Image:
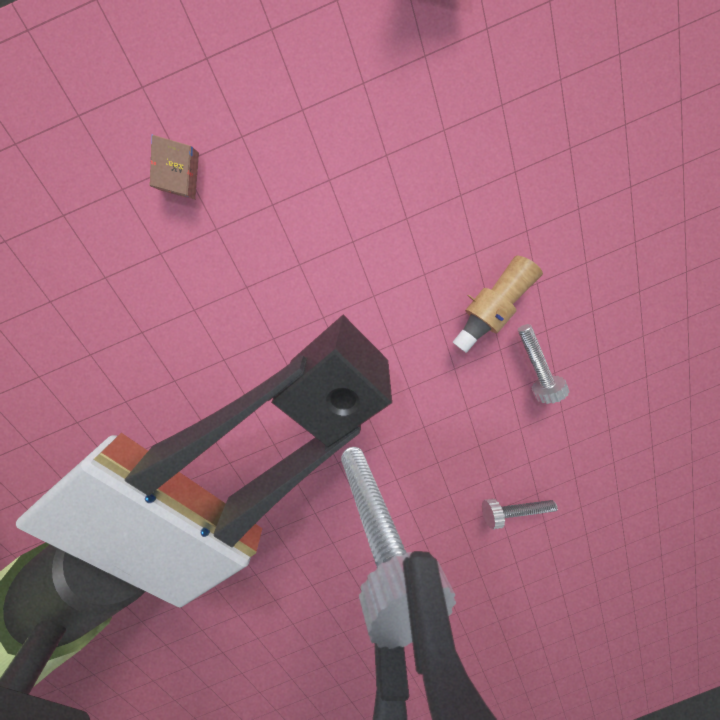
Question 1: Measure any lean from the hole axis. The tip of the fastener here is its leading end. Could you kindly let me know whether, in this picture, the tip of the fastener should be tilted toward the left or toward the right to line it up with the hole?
The tip should be tilted toward the right.
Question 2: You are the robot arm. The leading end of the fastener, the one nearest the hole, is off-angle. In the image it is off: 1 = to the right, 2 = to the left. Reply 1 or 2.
2
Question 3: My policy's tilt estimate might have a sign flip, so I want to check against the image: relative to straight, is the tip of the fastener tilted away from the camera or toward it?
The tip is tilted away from the camera.
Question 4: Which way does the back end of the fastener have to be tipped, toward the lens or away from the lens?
Away from the lens
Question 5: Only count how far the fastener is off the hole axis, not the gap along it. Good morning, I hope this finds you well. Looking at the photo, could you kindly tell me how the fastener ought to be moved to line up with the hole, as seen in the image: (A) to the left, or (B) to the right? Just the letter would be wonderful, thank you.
A
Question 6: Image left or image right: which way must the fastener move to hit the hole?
Image left
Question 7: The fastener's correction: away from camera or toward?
Toward the camera.
